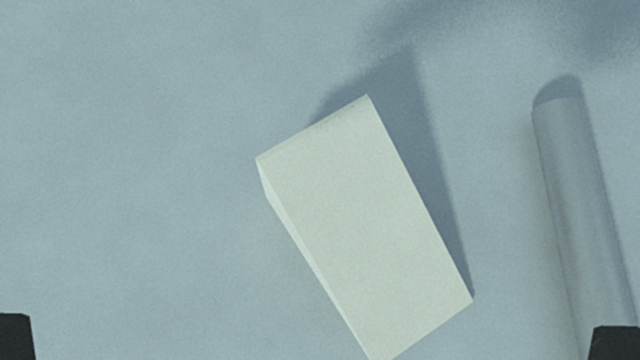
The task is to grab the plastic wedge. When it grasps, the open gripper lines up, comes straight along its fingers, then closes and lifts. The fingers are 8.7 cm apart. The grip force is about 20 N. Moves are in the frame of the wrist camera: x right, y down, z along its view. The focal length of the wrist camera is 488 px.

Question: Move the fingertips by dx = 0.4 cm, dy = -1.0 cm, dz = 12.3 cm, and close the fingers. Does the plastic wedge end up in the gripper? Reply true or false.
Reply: false

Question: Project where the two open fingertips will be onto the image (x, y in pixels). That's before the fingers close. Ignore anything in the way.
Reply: (219, 221) and (432, 226)

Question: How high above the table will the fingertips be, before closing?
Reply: 1.0 cm
